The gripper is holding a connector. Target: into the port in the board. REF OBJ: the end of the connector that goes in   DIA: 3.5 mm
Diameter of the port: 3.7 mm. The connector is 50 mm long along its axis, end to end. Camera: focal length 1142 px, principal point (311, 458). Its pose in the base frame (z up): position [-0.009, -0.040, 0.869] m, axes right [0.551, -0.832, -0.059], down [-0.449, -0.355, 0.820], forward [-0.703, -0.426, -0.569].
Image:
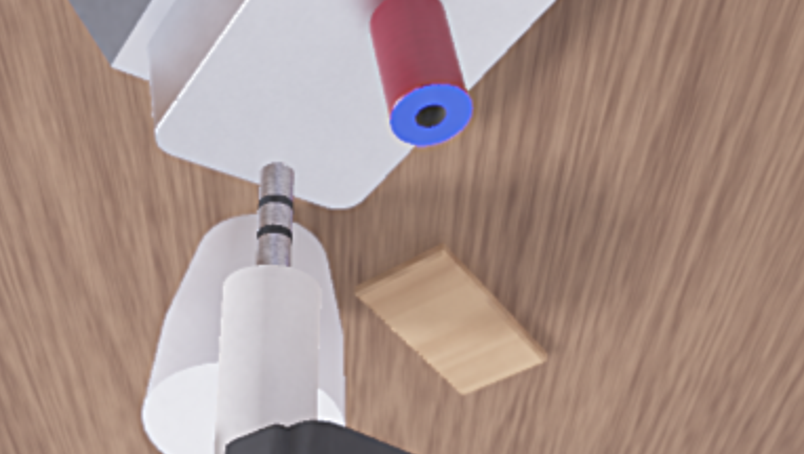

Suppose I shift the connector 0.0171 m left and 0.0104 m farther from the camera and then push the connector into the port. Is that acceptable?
No. That move goes the wrong way. Swing the connector's rear end 10° right and 5° closer to the camera, pivoting on its tip. Move the connector 0.0171 m right and 0.0104 m farther from the camera. Then slide it straight in.

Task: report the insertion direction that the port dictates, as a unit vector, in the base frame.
[0.00, 0.23, -0.97]

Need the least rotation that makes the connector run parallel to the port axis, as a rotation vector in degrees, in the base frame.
[4, 10, 2]

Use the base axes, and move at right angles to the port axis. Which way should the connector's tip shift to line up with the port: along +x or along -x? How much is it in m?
0.0045 m +x
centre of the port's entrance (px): (430, 115)
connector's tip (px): (277, 168)
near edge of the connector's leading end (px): (275, 161)
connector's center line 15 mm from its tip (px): (271, 298)
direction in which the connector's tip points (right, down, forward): [0.03, -0.93, 0.36]
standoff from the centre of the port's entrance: 0.0116 m
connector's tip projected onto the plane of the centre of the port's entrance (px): (263, 85)
